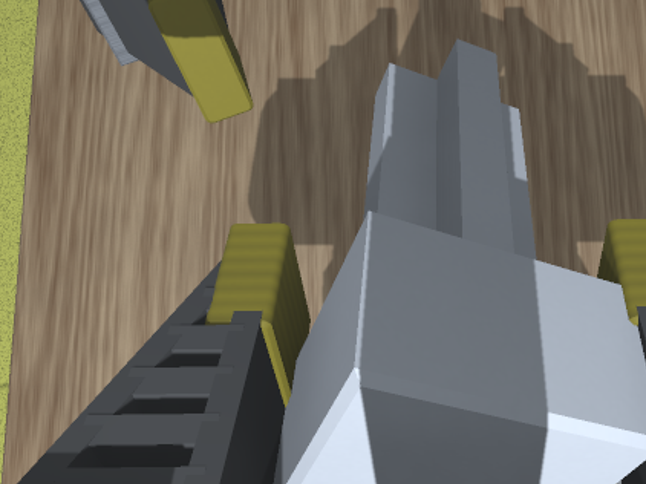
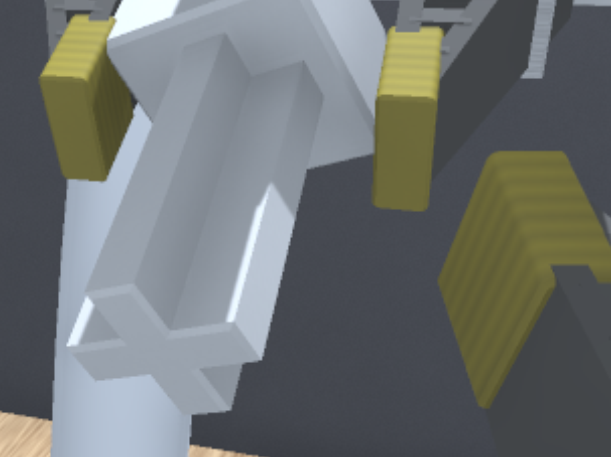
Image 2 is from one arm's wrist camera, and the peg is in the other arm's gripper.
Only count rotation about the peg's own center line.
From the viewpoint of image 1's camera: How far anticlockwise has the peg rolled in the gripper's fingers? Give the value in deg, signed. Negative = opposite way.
-24
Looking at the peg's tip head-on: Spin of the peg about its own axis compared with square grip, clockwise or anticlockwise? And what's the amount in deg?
anticlockwise, 24°
